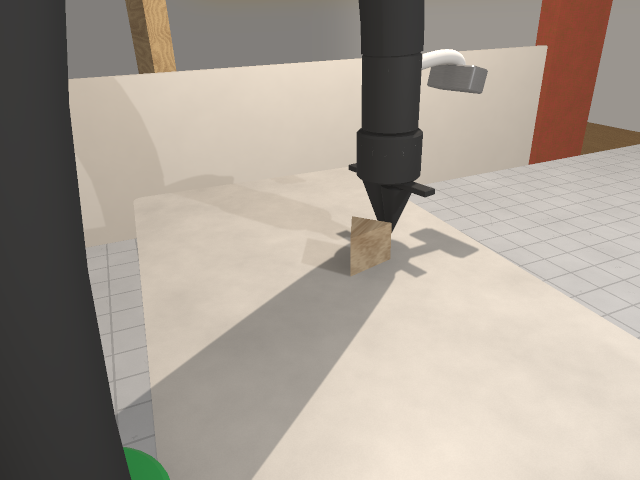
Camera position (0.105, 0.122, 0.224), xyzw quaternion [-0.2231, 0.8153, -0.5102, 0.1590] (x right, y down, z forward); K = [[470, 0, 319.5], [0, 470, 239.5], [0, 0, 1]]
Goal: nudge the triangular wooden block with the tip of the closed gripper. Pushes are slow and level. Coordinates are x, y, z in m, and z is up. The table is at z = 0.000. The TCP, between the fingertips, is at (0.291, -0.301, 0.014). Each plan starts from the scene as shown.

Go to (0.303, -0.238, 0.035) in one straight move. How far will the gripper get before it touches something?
About 0.024 m

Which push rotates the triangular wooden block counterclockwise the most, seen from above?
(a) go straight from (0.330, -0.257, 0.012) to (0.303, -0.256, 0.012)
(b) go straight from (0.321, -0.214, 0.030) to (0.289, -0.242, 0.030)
(b)

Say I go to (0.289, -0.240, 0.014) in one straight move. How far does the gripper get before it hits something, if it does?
About 0.019 m

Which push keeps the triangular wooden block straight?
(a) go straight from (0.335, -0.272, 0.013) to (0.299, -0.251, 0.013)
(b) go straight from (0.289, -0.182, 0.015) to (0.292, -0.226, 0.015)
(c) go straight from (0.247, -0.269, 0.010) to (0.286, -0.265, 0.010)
(b)

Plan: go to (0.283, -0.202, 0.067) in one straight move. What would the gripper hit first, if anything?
The triangular wooden block
